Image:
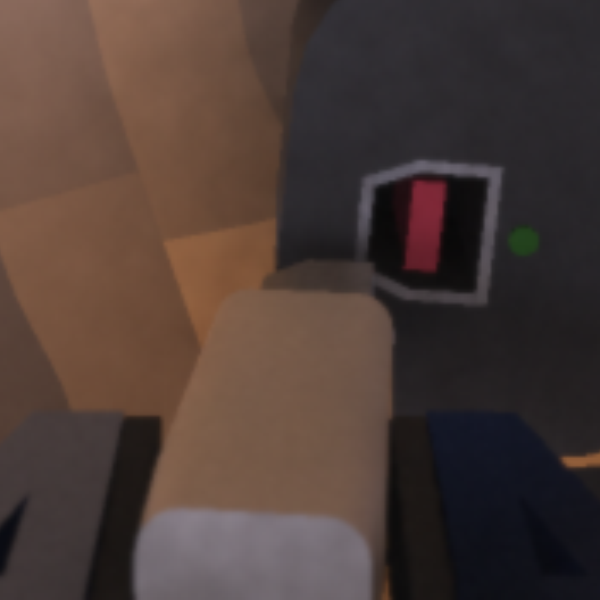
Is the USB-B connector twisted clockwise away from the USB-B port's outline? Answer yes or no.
No
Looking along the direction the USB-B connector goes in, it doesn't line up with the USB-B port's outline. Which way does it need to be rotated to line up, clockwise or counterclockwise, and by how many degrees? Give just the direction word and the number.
clockwise 5
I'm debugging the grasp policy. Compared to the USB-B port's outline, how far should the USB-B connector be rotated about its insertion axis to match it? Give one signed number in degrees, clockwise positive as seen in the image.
5°
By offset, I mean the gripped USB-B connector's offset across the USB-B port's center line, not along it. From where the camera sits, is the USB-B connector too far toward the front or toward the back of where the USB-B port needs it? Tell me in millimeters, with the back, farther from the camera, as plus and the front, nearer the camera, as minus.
+4.1 mm
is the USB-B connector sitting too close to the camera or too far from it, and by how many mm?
too far from the camera, 4.1 mm
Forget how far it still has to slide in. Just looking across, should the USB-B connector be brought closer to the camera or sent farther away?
closer
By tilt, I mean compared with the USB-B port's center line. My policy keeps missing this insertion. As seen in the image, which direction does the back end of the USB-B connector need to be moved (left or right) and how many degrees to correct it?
Right, 4 degrees
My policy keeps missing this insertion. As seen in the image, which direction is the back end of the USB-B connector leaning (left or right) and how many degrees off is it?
Left, 4 degrees
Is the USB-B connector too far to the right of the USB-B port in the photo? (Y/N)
N
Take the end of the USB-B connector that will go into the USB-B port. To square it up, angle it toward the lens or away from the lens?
Toward the lens
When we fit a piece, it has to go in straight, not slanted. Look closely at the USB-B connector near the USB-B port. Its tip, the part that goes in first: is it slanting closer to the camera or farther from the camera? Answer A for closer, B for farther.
B
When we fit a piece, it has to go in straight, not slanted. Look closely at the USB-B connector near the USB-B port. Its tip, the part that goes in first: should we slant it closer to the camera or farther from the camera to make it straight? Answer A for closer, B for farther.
A
